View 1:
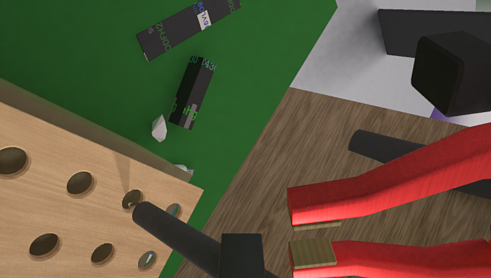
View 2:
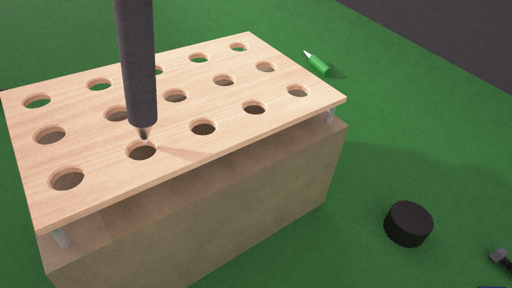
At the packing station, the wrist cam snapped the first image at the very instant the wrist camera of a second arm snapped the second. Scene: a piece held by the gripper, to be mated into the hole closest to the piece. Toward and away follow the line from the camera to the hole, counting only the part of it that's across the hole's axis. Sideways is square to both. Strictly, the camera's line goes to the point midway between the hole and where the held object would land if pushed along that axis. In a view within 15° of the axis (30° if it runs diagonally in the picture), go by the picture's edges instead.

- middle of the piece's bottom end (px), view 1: (129, 203)
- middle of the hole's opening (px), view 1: (133, 200)
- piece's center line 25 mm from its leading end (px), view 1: (150, 217)
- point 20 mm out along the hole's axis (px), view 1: (151, 214)
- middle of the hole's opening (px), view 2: (141, 149)
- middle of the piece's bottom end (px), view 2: (144, 142)
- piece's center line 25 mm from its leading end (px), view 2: (141, 105)
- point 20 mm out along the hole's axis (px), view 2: (134, 118)
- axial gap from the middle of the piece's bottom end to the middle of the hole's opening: 1.2 mm
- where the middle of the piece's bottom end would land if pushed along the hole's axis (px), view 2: (145, 144)
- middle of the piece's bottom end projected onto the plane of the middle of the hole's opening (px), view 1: (128, 203)

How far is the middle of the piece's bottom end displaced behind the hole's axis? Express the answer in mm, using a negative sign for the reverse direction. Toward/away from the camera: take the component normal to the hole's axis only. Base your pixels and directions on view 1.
-2.1

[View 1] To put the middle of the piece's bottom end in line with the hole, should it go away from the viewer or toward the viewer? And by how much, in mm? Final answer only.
2.1 mm away

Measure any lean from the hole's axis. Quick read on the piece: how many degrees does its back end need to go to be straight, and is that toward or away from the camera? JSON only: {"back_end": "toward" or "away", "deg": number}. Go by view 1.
{"back_end": "away", "deg": 6}

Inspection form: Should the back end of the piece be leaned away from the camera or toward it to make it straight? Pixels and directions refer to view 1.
The back end should be leaned 6° away from the camera.

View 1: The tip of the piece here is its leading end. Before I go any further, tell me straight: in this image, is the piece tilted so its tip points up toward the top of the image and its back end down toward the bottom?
No

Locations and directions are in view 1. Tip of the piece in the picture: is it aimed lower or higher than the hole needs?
lower
